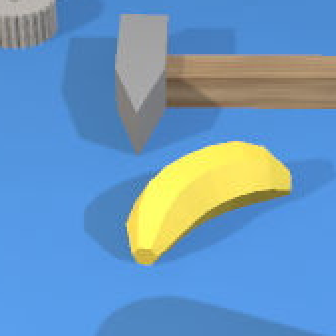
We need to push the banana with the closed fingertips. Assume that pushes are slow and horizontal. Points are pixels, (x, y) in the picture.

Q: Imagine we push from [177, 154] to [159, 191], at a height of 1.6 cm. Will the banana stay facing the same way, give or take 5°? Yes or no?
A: No

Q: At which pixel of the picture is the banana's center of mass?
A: [202, 192]

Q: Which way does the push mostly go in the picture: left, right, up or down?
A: down
